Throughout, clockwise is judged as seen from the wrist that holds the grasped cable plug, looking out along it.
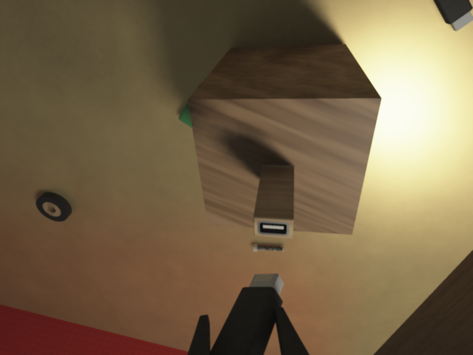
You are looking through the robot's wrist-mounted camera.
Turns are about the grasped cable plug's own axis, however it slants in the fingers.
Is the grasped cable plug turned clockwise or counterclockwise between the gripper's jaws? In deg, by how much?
counterclockwise, 28°
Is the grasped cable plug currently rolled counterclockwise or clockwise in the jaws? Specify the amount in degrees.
counterclockwise, 28°
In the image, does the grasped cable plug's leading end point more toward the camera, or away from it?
away
